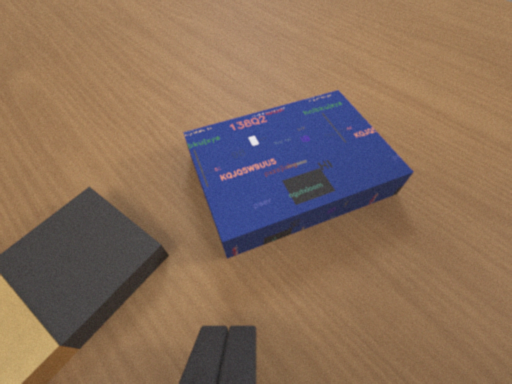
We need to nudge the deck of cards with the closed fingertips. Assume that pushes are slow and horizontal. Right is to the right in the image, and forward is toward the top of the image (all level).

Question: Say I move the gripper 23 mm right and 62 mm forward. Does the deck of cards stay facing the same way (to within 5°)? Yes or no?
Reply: No

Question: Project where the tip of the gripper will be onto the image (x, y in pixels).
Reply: (284, 191)
